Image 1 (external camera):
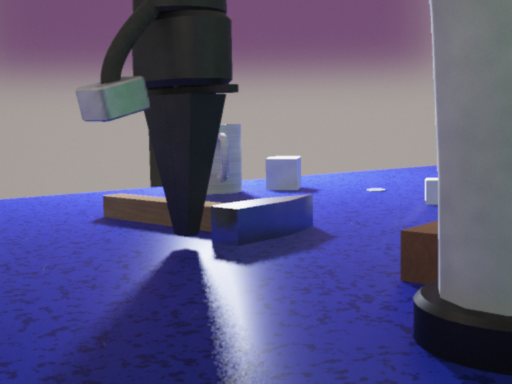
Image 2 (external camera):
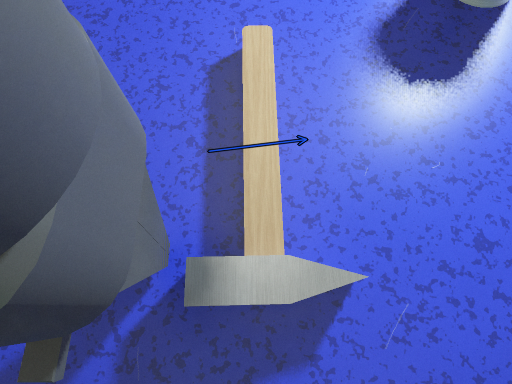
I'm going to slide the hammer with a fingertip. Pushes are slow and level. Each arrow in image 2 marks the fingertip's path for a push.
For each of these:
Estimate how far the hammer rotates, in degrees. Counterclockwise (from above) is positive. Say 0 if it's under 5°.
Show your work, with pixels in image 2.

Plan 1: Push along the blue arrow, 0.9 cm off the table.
Center of mass: [259, 262]
Path: [208, 151] to [306, 139]
Looking along the push, its line passes 9.3 cm left of the center of mass.
Pushing on the left turns it clockwise.
Answer: -31
